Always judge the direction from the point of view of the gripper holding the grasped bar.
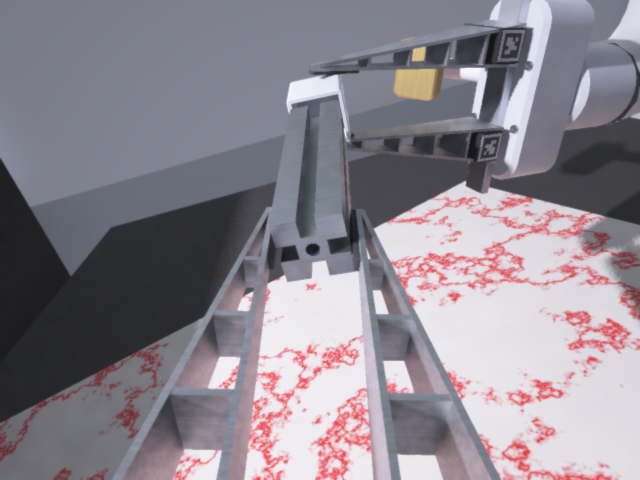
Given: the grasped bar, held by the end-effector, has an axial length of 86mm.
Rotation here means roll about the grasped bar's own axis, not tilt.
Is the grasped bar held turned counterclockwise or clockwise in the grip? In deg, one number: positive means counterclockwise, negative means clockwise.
14
